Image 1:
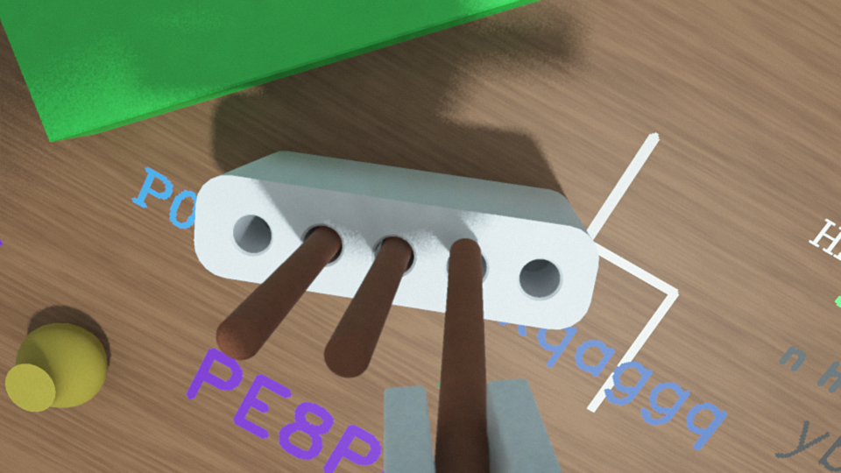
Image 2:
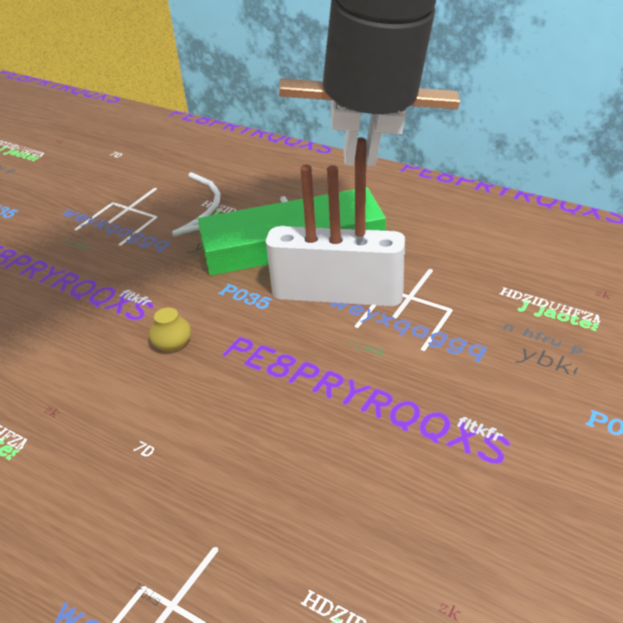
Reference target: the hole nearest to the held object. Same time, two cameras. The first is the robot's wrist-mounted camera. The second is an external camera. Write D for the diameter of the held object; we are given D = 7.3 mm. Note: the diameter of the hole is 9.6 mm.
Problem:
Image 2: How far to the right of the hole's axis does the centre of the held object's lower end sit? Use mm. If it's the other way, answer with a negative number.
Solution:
-0.2
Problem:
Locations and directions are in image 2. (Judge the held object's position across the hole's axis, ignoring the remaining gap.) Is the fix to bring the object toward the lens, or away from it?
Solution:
Toward the lens, 4.6 mm.
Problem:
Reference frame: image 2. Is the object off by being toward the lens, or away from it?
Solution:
Away from the lens, 4.6 mm.
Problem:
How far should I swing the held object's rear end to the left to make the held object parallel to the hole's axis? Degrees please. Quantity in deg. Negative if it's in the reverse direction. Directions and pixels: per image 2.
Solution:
1
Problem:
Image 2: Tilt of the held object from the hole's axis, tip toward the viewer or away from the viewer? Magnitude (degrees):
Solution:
8 deg away
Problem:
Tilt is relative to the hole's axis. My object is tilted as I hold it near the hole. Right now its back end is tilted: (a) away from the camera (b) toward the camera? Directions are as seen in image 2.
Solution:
b
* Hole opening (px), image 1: [466, 267]
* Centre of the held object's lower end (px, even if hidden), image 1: [465, 251]
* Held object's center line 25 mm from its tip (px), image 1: [464, 303]
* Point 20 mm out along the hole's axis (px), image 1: [464, 296]
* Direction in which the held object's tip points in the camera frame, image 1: [0.07, -0.38, 0.92]
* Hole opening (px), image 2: [360, 241]
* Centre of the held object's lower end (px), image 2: [360, 234]
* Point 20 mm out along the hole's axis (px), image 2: [360, 216]
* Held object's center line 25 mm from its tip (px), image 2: [360, 206]
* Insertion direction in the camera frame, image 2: [0.06, 0.76, 0.65]
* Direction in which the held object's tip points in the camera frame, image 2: [0.04, 0.66, 0.75]
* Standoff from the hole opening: 2.6 mm
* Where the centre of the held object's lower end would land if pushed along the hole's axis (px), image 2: [360, 237]
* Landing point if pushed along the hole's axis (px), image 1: [465, 248]
